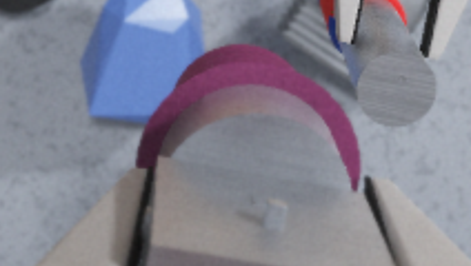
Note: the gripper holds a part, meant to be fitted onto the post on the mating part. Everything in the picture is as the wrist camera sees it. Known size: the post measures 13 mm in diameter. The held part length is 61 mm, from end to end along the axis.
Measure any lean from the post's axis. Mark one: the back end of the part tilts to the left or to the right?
right
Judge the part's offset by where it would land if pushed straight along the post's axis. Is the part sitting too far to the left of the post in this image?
Yes
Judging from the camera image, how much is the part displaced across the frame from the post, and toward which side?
25.8 mm toward the left
